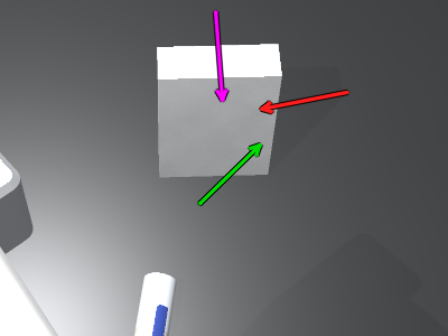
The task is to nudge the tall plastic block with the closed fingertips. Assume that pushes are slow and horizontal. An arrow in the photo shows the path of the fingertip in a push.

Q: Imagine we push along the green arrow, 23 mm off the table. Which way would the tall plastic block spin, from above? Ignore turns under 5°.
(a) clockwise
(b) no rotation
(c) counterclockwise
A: c
